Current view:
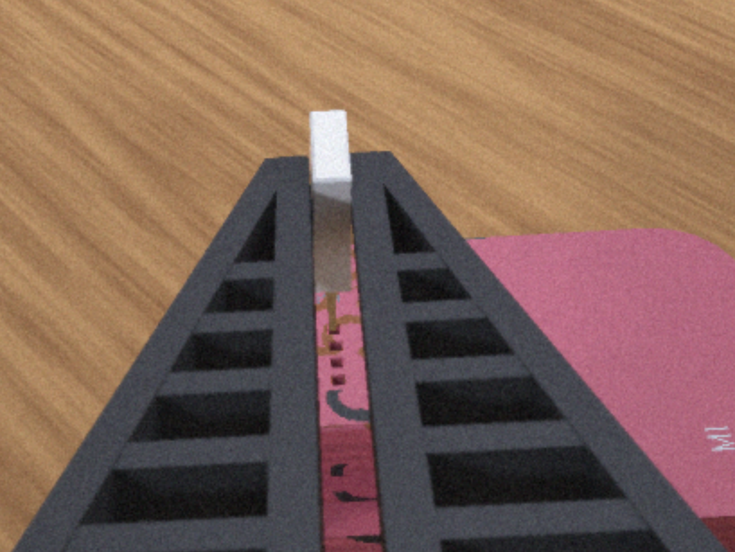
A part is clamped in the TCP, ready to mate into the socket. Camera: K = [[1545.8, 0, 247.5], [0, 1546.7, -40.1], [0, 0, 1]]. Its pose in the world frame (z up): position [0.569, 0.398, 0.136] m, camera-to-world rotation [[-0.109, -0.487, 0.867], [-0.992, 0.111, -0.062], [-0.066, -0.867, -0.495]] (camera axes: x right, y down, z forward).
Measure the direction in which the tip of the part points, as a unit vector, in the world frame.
[0.01, 0.04, -1.00]

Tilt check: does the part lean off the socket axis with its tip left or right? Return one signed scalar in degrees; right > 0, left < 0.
-2

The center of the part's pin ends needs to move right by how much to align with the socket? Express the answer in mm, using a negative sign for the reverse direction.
+0.3

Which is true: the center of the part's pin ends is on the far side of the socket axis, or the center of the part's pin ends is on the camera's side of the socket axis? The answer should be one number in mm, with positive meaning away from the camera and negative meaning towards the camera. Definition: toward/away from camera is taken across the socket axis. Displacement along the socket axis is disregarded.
-4.4

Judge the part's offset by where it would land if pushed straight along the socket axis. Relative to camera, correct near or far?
Far

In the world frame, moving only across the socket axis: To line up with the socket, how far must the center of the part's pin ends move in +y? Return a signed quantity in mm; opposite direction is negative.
-0.8

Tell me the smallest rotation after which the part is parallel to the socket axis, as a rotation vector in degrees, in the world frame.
[-2, 0, 0]

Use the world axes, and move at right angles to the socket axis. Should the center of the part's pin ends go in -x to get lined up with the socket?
no

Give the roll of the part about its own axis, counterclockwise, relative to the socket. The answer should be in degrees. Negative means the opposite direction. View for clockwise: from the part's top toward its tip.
-1
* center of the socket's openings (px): (336, 354)
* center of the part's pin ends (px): (330, 301)
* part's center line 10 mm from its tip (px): (330, 224)
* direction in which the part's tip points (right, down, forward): [0.03, 0.87, 0.50]
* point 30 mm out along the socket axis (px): (324, 128)
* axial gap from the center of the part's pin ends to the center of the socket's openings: 11.5 mm
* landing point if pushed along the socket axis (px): (334, 383)
